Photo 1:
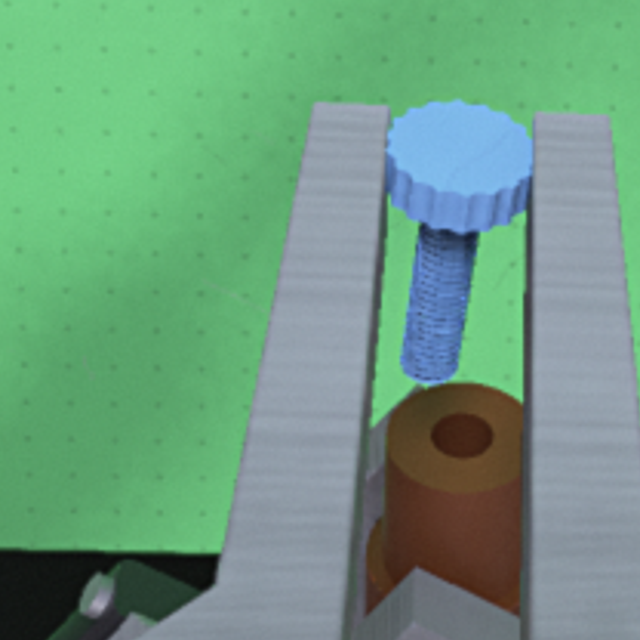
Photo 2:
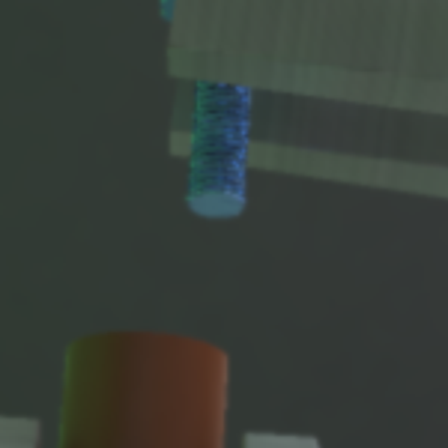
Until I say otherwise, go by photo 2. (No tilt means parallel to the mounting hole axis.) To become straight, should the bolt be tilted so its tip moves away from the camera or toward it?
It should be tilted so its tip moves away from the camera.

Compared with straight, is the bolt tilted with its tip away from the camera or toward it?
It's tilted with its tip toward the camera.

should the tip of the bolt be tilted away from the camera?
yes

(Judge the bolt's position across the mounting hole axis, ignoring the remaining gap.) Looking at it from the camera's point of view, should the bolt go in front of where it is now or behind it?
behind

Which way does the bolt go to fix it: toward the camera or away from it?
Away from the camera, 3.3 mm.

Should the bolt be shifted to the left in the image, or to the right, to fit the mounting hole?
It should be shifted to the left.
